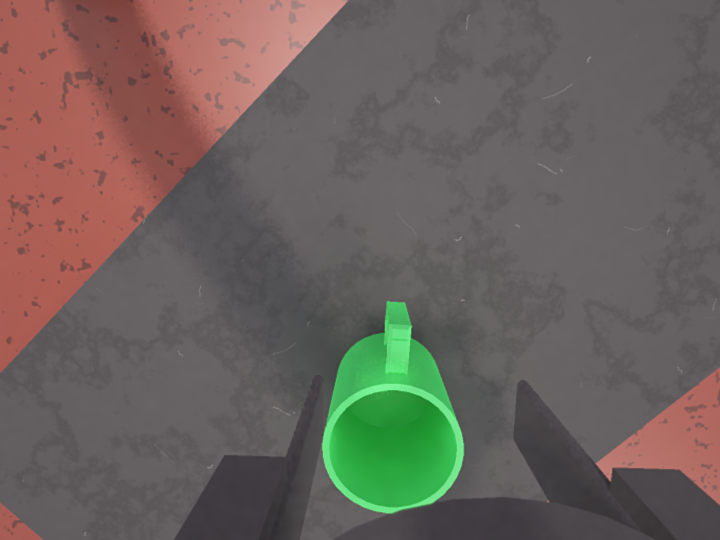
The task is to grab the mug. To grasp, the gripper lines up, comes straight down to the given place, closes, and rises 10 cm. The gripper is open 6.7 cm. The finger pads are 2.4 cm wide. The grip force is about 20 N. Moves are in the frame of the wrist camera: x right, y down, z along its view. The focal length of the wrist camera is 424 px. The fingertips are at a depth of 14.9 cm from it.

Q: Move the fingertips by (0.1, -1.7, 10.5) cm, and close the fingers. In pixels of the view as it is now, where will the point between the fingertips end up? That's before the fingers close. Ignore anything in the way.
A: (396, 323)

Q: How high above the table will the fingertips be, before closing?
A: 4.7 cm

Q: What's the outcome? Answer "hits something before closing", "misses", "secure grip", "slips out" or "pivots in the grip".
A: secure grip

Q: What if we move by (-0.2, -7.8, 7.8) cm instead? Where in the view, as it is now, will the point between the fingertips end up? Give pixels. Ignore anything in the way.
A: (394, 214)

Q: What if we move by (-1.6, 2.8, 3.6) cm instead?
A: (370, 445)

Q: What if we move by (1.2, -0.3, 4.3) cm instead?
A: (431, 370)

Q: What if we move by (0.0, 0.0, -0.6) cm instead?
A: (420, 414)
